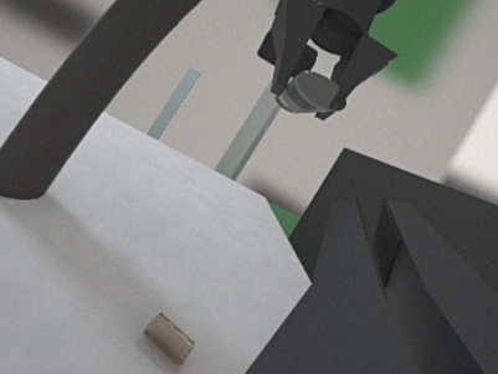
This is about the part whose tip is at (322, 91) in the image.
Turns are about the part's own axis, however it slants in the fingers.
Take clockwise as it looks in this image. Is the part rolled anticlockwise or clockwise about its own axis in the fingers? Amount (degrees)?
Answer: clockwise, 4 degrees
